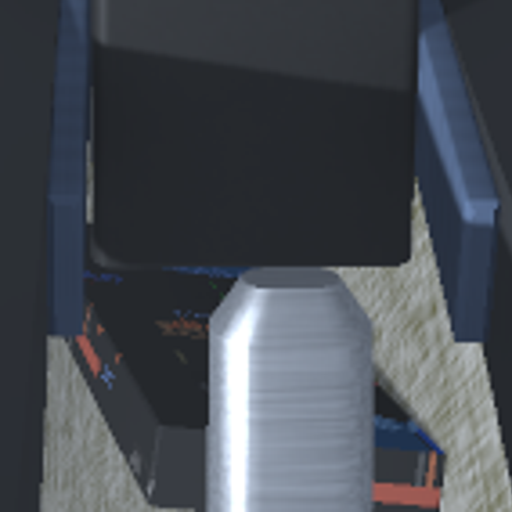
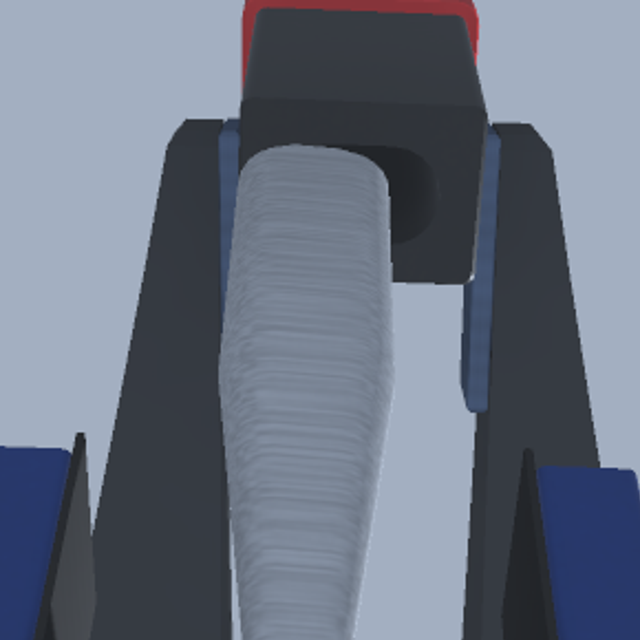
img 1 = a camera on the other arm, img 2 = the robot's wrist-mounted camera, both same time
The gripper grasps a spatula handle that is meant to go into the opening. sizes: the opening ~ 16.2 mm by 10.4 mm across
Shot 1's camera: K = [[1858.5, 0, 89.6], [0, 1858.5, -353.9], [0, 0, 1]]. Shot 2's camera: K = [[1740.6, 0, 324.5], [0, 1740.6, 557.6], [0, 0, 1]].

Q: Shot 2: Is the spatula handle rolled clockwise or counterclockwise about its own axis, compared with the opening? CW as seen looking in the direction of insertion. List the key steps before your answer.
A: Across its leading end, its midline runs from (270, 166) to (358, 174)
Matched to the opening, that would run from (270, 168) to (358, 172)
So it's rolled about 3° clockwise
=> clockwise
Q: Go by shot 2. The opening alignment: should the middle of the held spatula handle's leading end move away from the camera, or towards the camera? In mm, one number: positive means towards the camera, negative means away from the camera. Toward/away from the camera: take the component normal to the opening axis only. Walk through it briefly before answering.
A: Shot 2: leading end at (314, 170), opening at (360, 195)
Shot 1: leading end at (290, 277), opening at (243, 210)
Let g be the gap along the axis, d the offset away from shot 2's camera, and s the offset to the right in shot 2
s ≈ -4.5 mm
In shot 2 it looks -2.4 mm out along the axis: 0.33 g + 0.94 d + 0.04 s = -2.4
In shot 1 it looks 5.4 mm out along the axis: 0.89 g + 0.46 d + 0.03 s = 5.4
Solving: g = 9.1 mm, d = -5.6 mm
=> -5.6
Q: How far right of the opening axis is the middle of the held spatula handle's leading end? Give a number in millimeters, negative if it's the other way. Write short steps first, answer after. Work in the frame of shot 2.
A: Leading end at (314, 170), opening at (360, 195)
Gap along the axis ≈ 9.1 mm
Pushed straight in, it lands at (315, 140)
Its miss has a component of 44.9 px left
Scale that way ≈ 9.97 px/mm
Offset = 44.9 / 9.97 = 4.5 mm
=> -4.5
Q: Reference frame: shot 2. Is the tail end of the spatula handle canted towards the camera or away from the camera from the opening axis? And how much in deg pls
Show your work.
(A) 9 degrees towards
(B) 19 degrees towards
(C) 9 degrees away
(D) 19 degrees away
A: Leading end at (314, 170)
50 mm back along its center line: (302, 494)
If it were straight, that would be at (304, 404)
The difference has a component of 93.4 px away from the camera
At about 12.37 px/mm, that's 93.4 / 12.37 = 7.6 mm
Its tail end leans asin(7.6 / 50) = 9° that way, so its leading end points towards the camera
=> C
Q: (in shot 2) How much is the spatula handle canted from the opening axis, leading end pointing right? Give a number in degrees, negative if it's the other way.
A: 0
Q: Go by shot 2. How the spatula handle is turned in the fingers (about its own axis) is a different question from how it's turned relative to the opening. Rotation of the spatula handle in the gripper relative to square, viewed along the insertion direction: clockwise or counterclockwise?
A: Clockwise
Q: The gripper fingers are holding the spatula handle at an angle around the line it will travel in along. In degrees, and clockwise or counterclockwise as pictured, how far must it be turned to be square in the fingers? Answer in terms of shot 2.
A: 3 degrees, counterclockwise
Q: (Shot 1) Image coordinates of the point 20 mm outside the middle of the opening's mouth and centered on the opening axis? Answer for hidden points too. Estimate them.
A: (239, 431)
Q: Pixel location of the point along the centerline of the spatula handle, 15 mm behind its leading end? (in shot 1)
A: (290, 450)
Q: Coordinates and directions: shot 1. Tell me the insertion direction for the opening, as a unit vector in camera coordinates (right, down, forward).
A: [0.00, -0.98, -0.19]
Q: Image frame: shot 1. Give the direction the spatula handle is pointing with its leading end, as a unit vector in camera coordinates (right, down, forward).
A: [0.00, -1.00, -0.04]
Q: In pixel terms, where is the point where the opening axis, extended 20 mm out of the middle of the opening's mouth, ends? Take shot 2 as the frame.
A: (361, 270)
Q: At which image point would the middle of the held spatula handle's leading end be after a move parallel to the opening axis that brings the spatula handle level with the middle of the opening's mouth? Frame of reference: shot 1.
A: (292, 178)
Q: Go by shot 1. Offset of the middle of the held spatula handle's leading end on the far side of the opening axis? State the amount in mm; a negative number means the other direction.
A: 6.0
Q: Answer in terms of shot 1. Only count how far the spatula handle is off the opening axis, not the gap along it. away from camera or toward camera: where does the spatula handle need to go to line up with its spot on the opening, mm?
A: toward camera, 6.0 mm
